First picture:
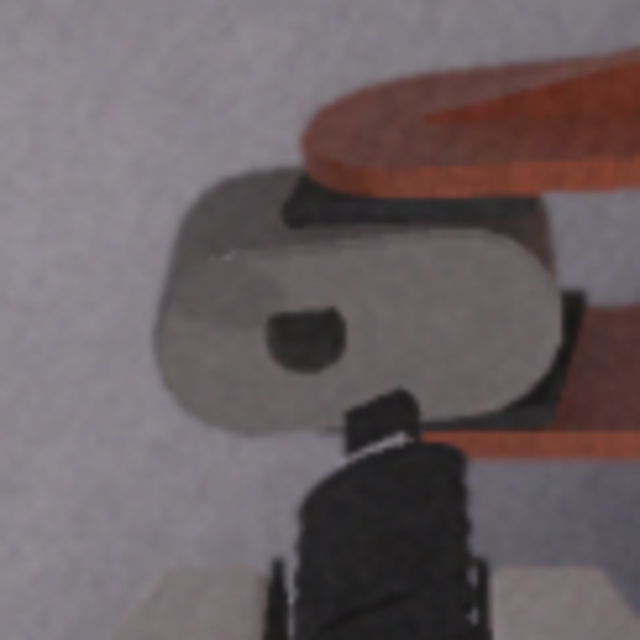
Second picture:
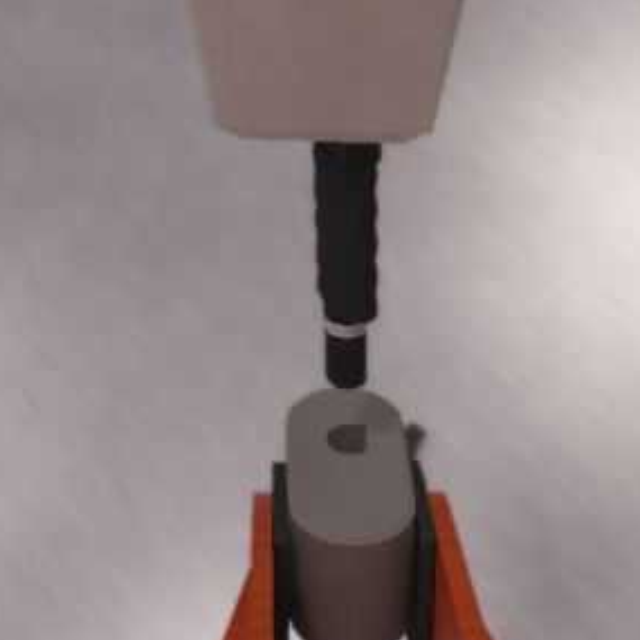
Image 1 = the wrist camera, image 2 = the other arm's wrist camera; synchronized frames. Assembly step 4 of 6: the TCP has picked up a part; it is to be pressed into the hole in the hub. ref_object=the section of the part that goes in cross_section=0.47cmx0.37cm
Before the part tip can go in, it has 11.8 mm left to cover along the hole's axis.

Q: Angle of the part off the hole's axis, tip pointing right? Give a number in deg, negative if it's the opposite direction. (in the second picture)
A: +1.8
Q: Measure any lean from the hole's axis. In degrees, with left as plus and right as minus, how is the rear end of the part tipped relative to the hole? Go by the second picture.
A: +1.8°
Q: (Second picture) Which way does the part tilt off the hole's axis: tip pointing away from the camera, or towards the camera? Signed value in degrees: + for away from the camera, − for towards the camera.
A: +0.6
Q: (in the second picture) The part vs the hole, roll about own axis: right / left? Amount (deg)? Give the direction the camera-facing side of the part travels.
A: 18.6° right
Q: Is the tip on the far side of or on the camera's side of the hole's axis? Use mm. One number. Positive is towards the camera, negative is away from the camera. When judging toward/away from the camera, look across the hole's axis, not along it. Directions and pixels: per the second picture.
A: +5.1
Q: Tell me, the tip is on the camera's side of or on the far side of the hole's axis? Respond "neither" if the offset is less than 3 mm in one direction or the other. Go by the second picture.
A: camera's side
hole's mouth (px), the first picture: [305, 335]
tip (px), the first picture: [382, 415]
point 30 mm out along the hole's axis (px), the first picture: [282, 551]
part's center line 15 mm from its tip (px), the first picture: [381, 536]
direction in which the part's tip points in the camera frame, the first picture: [0.07, -0.49, 0.87]
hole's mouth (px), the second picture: [351, 438]
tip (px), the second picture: [348, 376]
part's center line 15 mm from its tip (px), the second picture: [346, 248]
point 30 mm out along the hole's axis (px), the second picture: [356, 193]
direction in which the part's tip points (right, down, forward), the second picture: [0.05, 0.87, 0.49]
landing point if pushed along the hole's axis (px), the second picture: [346, 468]
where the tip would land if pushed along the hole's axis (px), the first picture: [385, 339]
